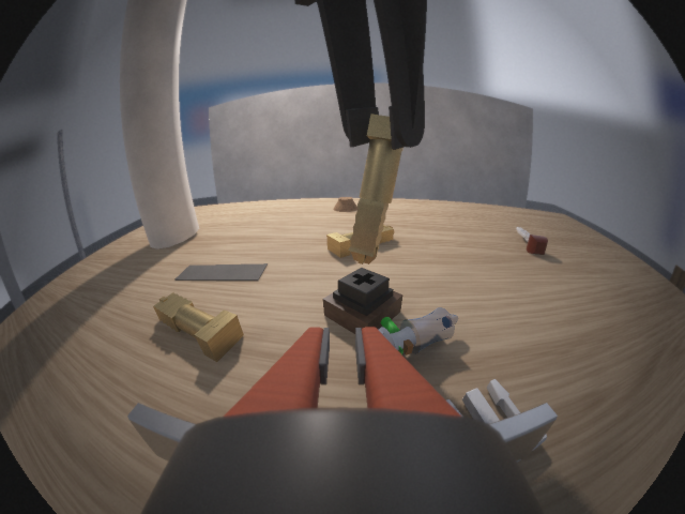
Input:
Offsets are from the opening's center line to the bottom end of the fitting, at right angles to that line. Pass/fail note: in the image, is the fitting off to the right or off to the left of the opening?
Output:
Off to the left

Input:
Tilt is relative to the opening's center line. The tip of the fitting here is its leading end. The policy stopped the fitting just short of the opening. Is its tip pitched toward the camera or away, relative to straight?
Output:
Its tip is pitched toward the camera.

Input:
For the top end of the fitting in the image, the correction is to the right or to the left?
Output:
left

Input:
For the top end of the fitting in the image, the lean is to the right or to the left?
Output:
right

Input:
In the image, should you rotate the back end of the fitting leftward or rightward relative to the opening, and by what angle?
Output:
Leftward, 11°
